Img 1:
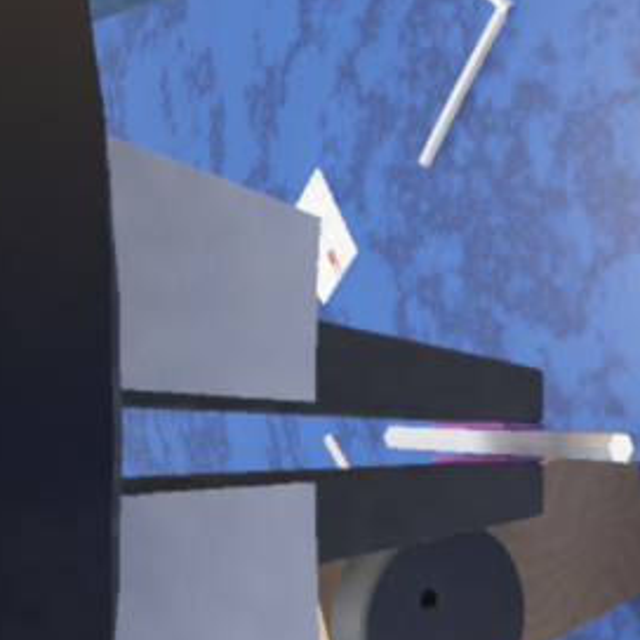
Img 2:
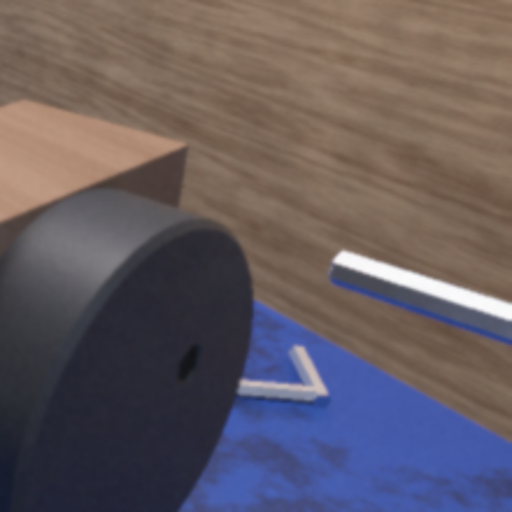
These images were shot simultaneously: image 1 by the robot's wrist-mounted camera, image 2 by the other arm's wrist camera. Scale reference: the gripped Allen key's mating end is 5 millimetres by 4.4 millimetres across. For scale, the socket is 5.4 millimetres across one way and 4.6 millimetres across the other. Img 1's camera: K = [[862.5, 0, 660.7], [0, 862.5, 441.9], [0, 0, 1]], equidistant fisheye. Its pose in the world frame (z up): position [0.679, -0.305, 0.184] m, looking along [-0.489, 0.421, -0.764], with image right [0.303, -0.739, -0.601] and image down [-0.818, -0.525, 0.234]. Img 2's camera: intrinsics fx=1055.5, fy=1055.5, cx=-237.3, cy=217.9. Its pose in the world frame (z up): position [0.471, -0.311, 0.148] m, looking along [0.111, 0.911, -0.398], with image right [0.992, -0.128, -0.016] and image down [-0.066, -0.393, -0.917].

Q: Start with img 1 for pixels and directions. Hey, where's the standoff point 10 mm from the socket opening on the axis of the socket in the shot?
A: (456, 605)
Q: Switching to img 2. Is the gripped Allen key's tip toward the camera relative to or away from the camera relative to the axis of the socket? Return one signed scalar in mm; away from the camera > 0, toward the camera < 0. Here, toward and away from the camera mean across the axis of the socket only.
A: 34.0
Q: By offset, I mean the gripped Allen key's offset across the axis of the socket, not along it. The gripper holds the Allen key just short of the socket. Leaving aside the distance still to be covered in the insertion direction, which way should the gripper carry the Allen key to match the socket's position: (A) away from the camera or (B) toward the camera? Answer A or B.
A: B
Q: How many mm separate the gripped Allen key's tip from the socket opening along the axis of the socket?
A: 0.2 mm
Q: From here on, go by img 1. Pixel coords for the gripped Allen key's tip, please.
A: (392, 437)
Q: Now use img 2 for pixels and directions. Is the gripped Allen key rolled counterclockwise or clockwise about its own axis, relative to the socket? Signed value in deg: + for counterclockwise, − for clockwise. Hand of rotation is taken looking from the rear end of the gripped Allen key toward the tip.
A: -14
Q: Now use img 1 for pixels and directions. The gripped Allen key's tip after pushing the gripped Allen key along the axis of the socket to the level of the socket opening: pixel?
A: (392, 437)
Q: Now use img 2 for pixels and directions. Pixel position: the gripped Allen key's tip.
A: (335, 267)
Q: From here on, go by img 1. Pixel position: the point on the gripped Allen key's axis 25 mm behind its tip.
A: (462, 440)
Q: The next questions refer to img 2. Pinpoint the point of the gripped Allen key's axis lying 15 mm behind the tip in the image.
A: (446, 304)
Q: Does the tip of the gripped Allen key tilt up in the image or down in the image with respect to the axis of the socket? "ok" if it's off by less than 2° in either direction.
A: ok
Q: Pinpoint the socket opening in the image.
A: (189, 364)
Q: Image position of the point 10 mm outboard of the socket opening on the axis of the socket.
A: (266, 397)
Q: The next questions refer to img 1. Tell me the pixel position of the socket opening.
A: (430, 599)
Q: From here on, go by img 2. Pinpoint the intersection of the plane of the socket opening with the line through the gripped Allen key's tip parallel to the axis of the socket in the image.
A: (334, 267)
